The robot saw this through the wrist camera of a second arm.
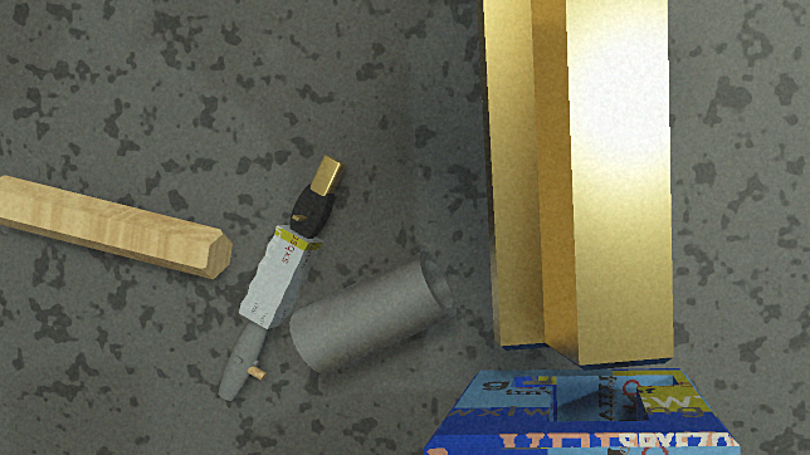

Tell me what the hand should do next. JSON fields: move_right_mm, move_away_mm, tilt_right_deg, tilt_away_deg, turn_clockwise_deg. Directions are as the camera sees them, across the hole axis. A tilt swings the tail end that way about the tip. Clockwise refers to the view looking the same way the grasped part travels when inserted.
{"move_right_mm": -0.3, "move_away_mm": 2.8, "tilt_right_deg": 1, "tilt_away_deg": 0, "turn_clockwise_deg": 15}
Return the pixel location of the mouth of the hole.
(595, 395)
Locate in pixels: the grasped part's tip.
(597, 351)
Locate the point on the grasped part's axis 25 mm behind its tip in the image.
(592, 201)
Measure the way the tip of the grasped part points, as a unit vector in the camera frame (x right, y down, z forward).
[0.04, 0.99, 0.12]
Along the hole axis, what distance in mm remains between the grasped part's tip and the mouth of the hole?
8.2 mm
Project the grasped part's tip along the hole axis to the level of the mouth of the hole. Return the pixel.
(597, 399)
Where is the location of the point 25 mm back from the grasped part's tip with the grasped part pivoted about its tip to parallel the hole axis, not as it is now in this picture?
(595, 200)
